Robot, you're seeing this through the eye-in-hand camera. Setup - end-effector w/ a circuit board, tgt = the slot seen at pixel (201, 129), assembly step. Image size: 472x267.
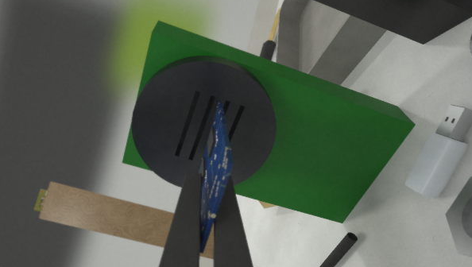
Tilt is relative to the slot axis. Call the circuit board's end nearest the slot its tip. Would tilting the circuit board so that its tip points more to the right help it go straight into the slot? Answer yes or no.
yes

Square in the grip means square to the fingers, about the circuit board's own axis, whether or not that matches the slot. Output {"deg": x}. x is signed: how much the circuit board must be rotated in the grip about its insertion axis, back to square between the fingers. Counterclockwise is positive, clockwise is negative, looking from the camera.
{"deg": 14}

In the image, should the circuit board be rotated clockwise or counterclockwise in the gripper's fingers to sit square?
counterclockwise

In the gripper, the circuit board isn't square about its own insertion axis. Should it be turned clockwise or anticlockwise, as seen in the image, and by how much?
anticlockwise, 14°

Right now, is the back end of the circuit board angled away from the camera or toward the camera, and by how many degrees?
Toward the camera, 7 degrees

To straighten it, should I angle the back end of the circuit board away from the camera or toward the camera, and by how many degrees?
Away from the camera, 7 degrees

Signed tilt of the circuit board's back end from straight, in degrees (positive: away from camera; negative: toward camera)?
-7°

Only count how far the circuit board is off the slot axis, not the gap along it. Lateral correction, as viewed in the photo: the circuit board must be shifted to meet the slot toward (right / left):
Left

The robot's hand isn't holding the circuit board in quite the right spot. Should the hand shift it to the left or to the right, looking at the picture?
It should shift it to the left.

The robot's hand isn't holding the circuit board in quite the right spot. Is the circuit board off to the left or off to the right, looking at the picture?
It's off to the right.

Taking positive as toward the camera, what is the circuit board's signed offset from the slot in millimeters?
-1.0 mm

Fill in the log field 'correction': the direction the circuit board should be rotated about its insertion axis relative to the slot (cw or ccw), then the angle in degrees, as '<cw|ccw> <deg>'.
cw 3

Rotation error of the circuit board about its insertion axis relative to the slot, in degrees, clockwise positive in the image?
-3
